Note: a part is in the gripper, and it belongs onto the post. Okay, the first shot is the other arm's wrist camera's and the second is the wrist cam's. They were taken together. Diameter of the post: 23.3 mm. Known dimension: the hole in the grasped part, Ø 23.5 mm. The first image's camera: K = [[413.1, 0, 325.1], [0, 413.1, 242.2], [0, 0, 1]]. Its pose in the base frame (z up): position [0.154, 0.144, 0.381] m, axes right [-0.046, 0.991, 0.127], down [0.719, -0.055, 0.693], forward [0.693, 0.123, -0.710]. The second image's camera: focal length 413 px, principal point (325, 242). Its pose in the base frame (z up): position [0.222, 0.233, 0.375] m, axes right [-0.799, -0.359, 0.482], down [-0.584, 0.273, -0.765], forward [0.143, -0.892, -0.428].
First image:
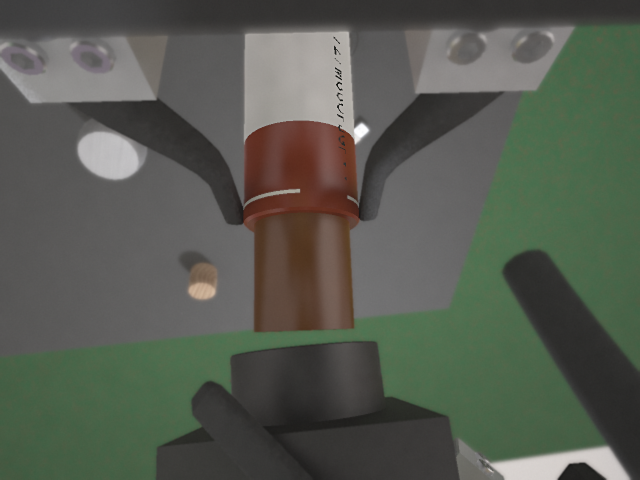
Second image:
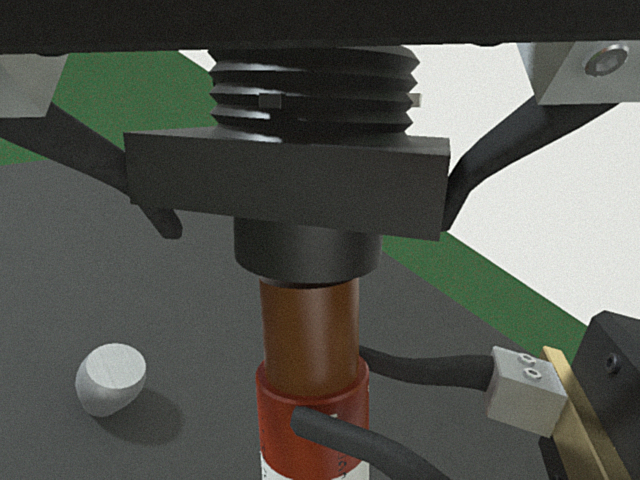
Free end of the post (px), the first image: (304, 330)
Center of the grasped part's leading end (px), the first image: (304, 349)
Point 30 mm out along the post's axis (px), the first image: (308, 472)
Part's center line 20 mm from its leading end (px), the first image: (312, 444)
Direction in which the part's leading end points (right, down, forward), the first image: [-0.10, -0.95, 0.30]
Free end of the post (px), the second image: (308, 272)
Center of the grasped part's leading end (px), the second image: (308, 254)
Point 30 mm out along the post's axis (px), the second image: (304, 140)
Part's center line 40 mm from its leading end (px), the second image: (314, 68)
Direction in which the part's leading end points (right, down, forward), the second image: [-0.04, 0.95, 0.31]
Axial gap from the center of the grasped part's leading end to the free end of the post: 4.2 mm
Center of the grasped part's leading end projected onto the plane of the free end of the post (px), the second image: (308, 272)
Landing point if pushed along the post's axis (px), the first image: (304, 330)
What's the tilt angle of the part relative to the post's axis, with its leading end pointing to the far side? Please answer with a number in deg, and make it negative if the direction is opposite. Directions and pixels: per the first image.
5
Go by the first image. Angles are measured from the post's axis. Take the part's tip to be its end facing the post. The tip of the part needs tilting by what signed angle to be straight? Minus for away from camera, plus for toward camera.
+5°
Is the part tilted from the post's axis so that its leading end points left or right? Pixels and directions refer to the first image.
Left
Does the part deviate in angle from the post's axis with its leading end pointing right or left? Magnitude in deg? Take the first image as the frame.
Left, 3°
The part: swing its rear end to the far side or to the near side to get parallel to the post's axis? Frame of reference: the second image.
Far side
